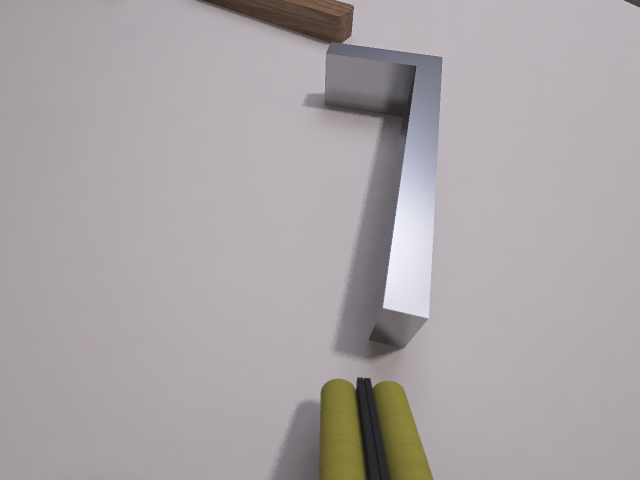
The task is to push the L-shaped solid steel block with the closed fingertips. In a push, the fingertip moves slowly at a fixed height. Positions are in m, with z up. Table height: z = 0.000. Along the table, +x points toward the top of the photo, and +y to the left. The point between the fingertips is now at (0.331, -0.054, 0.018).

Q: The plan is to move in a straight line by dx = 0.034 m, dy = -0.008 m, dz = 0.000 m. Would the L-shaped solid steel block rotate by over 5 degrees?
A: No.
